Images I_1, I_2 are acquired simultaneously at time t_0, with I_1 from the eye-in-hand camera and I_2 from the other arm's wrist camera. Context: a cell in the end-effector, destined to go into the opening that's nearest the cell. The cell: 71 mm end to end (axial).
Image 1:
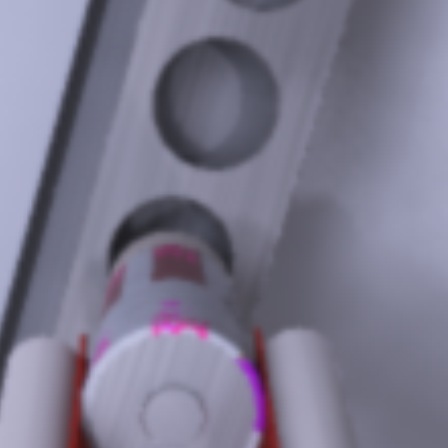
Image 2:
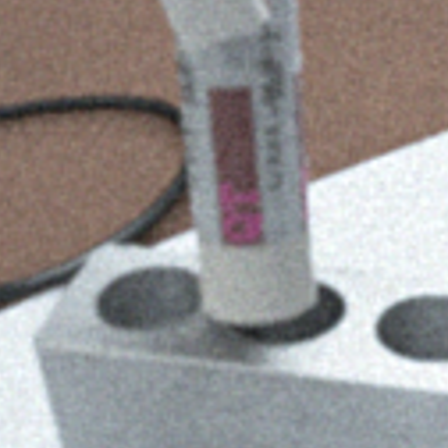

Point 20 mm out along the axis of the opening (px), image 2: [278, 218]
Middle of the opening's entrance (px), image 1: [170, 260]

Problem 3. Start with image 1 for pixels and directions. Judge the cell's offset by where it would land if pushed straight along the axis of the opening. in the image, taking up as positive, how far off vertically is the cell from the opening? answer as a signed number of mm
-5.1 mm

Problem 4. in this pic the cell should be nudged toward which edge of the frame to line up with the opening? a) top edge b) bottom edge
a
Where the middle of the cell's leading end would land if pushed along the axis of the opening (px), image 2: [261, 310]
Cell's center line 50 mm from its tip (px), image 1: [171, 367]
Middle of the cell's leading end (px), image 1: [169, 291]
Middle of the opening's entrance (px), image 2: [288, 310]

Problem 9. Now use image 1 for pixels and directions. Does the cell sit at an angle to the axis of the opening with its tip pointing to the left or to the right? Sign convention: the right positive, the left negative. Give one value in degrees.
11.1
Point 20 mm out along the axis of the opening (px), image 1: [196, 282]
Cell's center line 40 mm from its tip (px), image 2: [241, 92]
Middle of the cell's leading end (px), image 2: [260, 301]
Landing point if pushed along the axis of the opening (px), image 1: [167, 289]

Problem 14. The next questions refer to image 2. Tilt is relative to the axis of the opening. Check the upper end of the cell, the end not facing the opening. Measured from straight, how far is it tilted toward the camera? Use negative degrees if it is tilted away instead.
-11.1°

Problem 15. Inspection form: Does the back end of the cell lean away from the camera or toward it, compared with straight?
The back end leans 11.1° away from the camera.

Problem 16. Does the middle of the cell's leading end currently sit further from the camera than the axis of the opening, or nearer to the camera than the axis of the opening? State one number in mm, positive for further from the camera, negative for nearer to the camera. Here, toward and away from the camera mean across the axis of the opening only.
1.1

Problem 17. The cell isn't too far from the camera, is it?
Yes, it is.
